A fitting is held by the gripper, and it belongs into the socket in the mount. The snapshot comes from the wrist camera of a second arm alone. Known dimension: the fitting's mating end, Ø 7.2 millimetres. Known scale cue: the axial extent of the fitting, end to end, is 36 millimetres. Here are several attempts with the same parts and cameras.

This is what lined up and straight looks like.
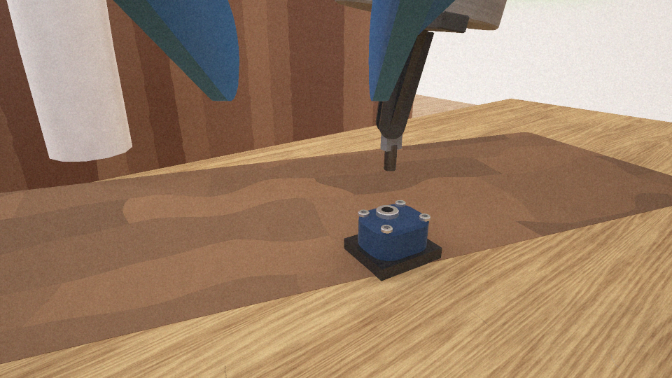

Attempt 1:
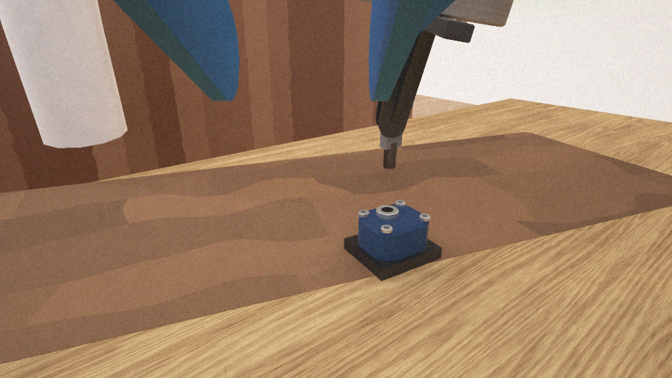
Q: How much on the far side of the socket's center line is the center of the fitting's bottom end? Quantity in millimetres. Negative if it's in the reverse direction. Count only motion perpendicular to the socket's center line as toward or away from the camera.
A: -3.4
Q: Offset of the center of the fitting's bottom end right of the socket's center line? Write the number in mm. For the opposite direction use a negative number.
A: -0.4
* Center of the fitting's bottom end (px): (389, 166)
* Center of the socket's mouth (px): (387, 209)

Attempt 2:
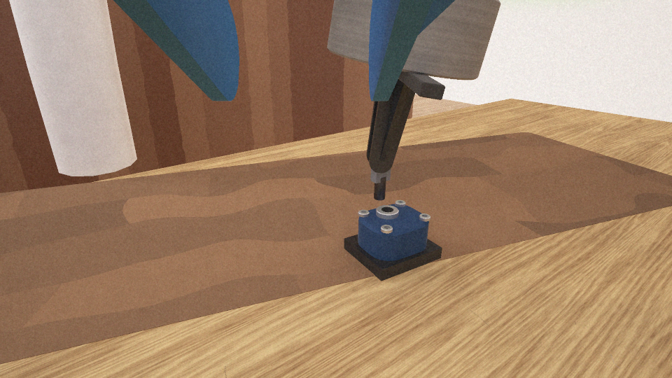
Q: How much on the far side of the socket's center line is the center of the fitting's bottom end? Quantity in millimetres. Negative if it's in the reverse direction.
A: +10.1
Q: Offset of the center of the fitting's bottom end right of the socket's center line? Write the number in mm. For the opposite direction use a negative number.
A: -5.4
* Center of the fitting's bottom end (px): (379, 198)
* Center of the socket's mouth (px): (387, 209)

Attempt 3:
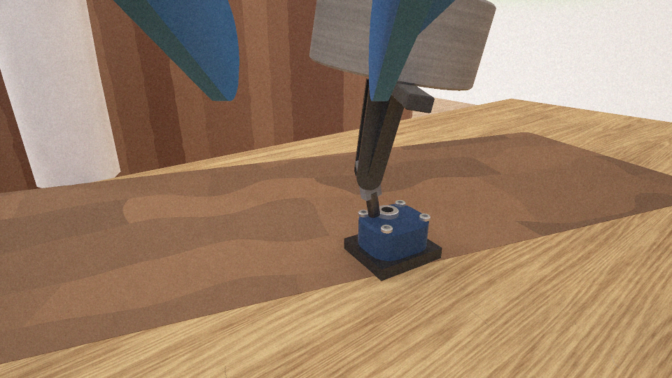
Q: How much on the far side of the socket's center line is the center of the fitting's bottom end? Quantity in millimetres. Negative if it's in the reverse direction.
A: -9.8
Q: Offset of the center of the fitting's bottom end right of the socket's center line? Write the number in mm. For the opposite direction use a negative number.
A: -7.7
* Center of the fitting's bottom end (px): (374, 214)
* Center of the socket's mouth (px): (387, 209)

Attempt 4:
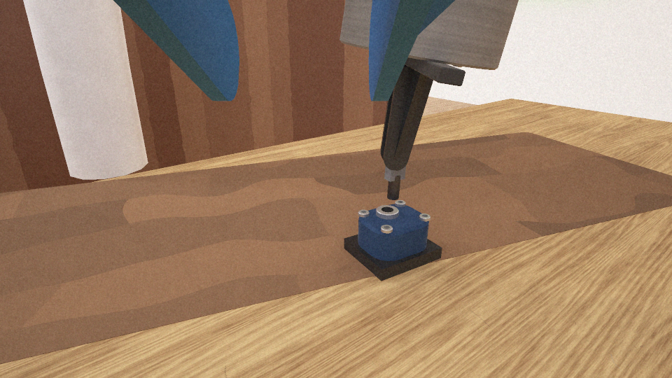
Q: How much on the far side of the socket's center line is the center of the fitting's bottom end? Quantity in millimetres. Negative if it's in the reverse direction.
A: +1.6
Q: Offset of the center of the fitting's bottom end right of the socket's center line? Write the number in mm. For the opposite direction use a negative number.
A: +2.9
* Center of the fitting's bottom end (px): (392, 197)
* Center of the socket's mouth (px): (387, 209)

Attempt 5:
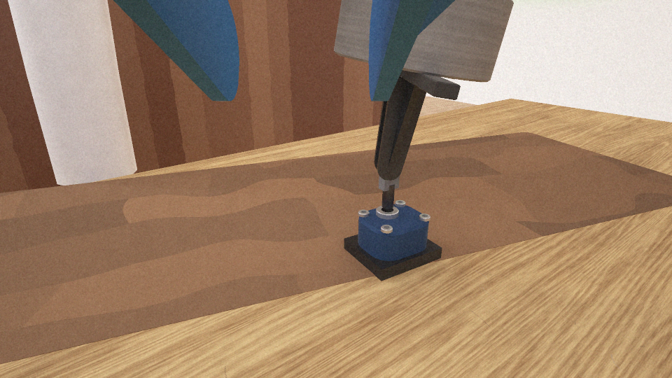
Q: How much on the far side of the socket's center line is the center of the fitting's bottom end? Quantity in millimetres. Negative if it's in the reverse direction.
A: 0.0
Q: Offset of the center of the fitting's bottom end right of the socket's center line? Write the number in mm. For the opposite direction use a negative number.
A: 0.0
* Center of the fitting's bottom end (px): (387, 206)
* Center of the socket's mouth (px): (387, 209)

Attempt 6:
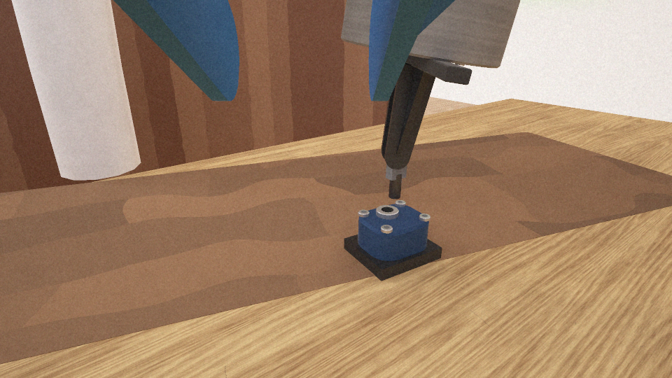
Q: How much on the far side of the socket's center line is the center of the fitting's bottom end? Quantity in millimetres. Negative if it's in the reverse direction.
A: +0.9
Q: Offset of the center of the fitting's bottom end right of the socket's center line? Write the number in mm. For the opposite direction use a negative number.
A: +3.8
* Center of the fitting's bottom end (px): (394, 196)
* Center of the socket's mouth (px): (387, 209)

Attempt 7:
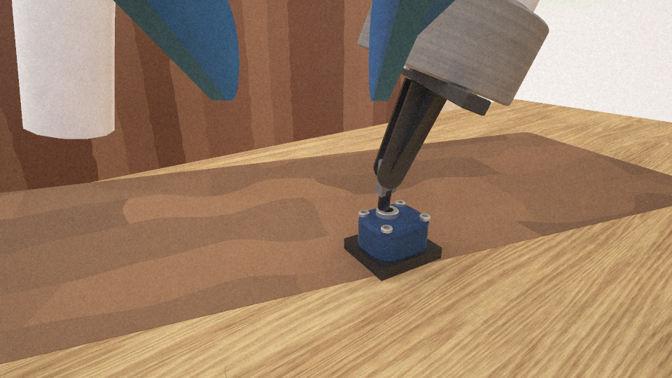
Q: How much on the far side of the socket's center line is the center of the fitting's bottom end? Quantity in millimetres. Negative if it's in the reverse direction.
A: -2.2
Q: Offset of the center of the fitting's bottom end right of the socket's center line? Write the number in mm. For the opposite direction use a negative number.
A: -2.5
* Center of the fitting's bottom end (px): (383, 207)
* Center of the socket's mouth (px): (387, 209)
